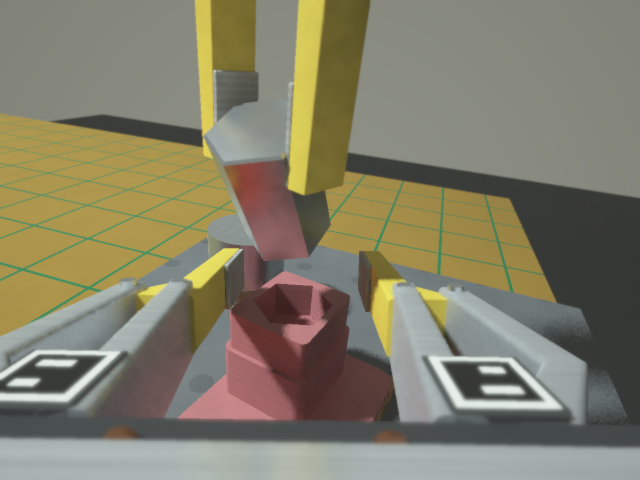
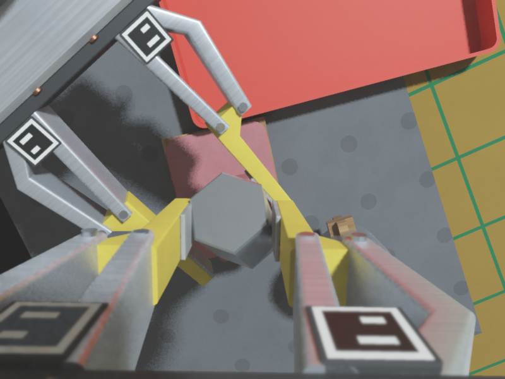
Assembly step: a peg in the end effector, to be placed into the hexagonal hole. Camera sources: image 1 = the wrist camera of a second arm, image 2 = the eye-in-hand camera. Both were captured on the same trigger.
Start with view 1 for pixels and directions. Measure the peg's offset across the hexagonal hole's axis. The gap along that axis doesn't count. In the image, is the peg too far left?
Yes
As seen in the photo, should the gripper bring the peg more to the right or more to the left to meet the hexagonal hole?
It should bring it more to the right.
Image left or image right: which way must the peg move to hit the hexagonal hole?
Image right
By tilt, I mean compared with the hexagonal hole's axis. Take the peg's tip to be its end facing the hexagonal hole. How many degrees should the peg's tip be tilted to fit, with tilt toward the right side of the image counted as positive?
-13°
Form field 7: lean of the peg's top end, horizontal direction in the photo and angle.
Left, 13°
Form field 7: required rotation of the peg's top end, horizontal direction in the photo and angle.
Right, 13°
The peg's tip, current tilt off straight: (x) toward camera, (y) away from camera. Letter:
y
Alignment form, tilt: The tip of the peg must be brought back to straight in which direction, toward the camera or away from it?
The tip must be brought back 27° toward the camera.
